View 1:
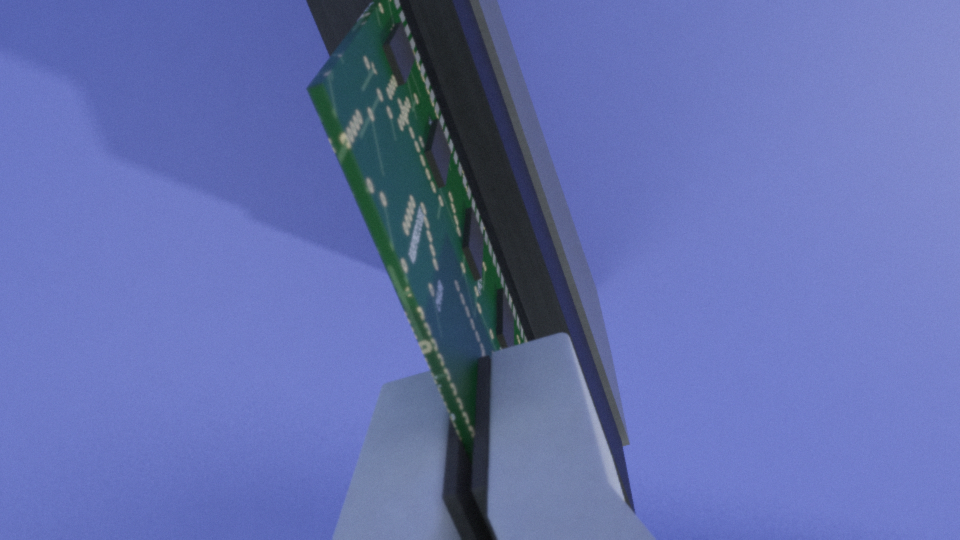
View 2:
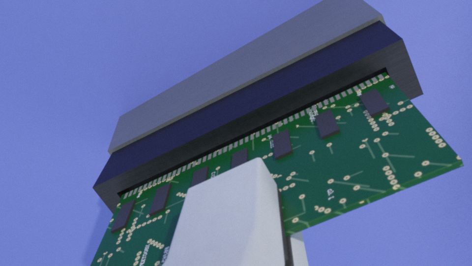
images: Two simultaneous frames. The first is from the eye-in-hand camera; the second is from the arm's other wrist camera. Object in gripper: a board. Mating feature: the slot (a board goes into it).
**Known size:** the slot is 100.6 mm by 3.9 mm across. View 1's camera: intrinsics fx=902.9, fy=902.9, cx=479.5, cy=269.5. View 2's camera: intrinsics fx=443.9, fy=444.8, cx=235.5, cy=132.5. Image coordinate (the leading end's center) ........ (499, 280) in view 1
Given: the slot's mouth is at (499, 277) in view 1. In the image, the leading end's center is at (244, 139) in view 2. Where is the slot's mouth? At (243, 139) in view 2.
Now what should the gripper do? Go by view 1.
It's lined up and straight, so push it straight in.
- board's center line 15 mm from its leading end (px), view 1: (498, 325)
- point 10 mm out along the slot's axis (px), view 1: (499, 306)
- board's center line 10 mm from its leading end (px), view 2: (244, 154)
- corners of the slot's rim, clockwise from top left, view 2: (117, 192), (384, 67), (388, 78), (123, 200)
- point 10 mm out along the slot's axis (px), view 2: (243, 154)
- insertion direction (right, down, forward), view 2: [0.03, -0.44, 0.90]
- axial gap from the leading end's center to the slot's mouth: 0.2 mm
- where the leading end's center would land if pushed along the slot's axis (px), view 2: (244, 139)
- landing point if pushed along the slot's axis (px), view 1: (499, 279)
